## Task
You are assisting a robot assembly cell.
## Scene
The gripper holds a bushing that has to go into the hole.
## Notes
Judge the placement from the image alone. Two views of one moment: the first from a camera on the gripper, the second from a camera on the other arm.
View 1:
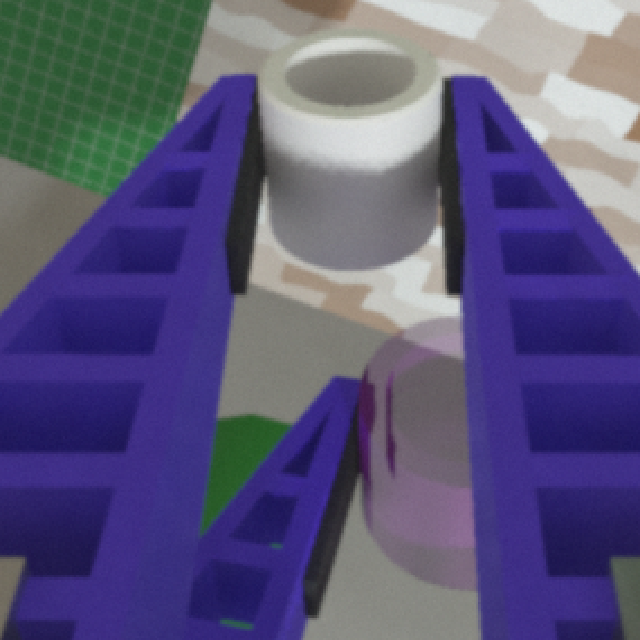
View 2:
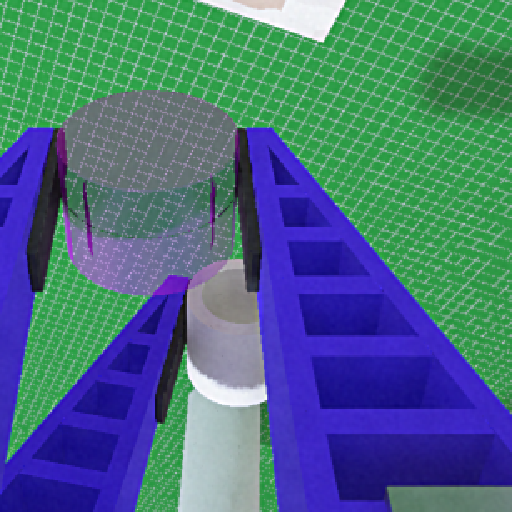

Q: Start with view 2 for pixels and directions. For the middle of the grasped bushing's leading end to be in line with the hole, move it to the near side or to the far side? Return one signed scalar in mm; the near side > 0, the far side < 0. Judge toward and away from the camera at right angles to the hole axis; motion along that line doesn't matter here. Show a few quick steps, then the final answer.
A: View 2: leading end at [240, 295], hole at [150, 236]
View 1: leading end at [354, 214], hole at [471, 394]
Let g be the gap along the axis, d the offset away from view 2's camera, and s the offset to the right in view 2
s ≈ 19.2 mm
In view 2 it looks 13.7 mm out along the axis: 0.76 g - 0.65 d + 0.05 s = 13.7
In view 1 it looks 23.7 mm out along the axis: 0.66 g + 0.75 d + 0.05 s = 23.7
Solving: g = 24.4 mm, d = 8.9 mm
Final answer: 8.9
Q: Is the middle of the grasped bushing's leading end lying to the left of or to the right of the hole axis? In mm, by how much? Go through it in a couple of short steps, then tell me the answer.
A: Leading end at [240, 295], hole at [150, 236]
Gap along the axis ≈ 24.2 mm
Pushed straight in, it lands at [246, 210]
Its miss has a component of 94.5 px right
Scale that way ≈ 4.93 px/mm
Offset = 94.5 / 4.93 = 19.2 mm
Final answer: right, 19.2 mm
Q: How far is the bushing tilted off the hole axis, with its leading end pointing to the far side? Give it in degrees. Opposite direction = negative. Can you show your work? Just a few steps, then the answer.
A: Leading end at [240, 295]
20 mm back along its center line: [237, 355]
If it were straight, that would be at [236, 355]
The difference has a component of 0.2 px to the far side
At about 3.21 px/mm, that's 0.2 / 3.21 = 0.1 mm
Its rear end leans asin(0.1 / 20) = 0° that way
Final answer: 0
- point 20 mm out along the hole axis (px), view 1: [478, 295]
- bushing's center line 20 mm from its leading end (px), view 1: [351, 98]
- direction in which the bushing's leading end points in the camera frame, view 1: [-0.01, 0.82, 0.57]
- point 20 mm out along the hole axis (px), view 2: [152, 308]
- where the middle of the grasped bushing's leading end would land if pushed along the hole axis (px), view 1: [356, 334]
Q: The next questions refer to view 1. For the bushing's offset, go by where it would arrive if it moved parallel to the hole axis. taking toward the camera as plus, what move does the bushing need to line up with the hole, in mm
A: +11.7 mm
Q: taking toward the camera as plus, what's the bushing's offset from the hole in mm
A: -11.7 mm
